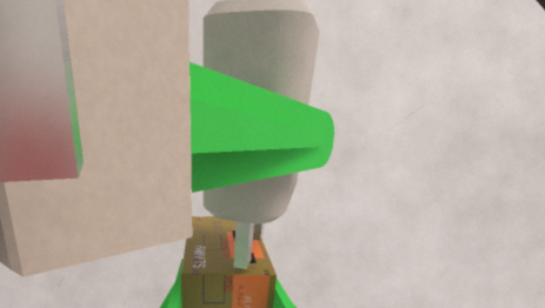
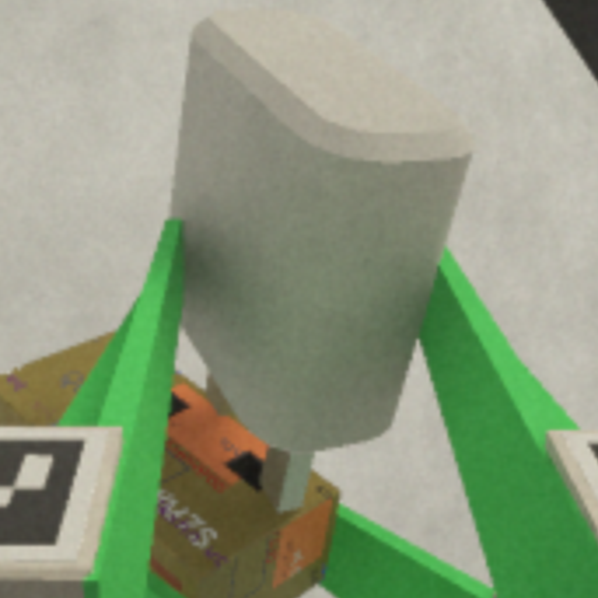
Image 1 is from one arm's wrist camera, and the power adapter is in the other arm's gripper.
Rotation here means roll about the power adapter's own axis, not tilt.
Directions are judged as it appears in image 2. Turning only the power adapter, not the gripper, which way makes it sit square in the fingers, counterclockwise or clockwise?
Clockwise

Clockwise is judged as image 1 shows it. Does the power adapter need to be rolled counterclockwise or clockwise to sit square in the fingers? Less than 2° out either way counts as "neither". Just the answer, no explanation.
Clockwise

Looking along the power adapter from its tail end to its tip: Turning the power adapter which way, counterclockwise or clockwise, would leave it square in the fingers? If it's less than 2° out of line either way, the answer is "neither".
Clockwise
